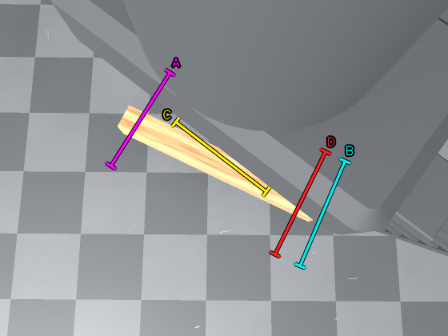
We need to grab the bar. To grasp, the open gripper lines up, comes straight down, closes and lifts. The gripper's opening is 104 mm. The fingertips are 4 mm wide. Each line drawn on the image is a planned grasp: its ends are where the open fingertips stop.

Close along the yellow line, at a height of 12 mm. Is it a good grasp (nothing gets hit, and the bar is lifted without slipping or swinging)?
No
